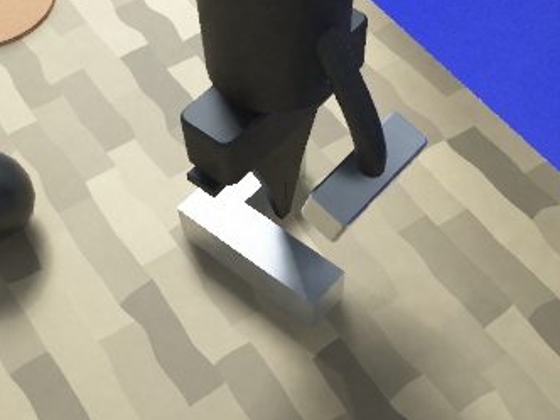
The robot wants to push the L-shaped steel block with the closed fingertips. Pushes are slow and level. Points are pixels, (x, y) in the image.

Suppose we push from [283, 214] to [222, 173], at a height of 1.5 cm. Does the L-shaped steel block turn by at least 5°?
Yes

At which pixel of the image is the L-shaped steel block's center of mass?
[259, 223]

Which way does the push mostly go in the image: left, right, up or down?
left
